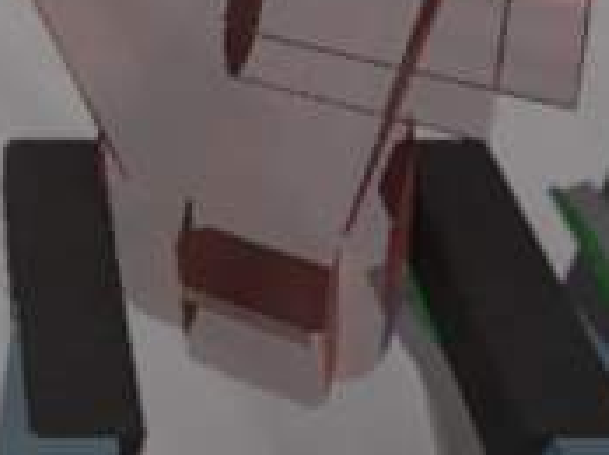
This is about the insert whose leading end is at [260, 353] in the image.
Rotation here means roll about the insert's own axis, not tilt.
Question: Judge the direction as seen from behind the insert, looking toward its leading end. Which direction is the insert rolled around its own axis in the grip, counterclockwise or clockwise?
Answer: clockwise

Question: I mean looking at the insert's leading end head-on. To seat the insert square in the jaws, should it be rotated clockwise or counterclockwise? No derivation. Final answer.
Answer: clockwise

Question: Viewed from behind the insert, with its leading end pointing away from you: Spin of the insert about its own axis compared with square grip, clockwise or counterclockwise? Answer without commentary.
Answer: clockwise
